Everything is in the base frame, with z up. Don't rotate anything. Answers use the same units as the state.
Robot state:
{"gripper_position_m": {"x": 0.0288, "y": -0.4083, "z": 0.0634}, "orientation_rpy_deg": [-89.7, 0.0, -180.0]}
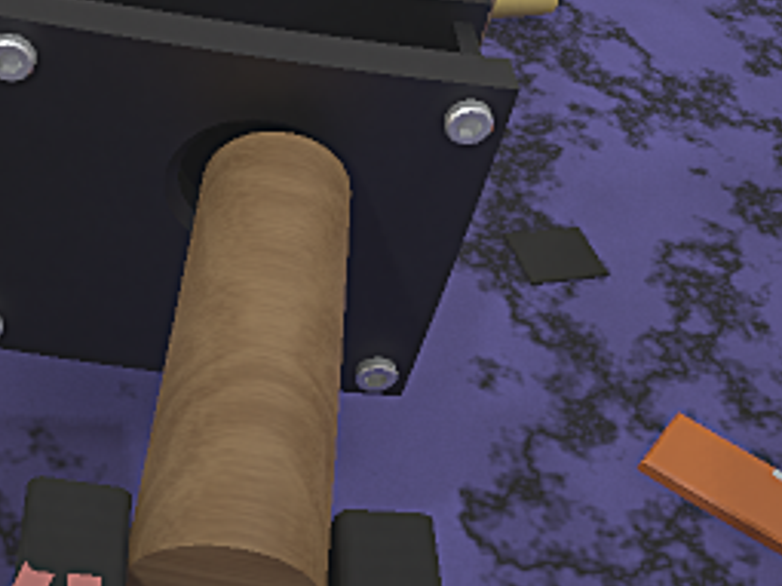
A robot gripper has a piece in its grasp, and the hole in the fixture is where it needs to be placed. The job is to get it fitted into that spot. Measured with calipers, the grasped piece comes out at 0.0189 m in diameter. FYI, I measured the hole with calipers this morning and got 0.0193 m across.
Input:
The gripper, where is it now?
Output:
{"x": 0.0288, "y": -0.4083, "z": 0.0634}
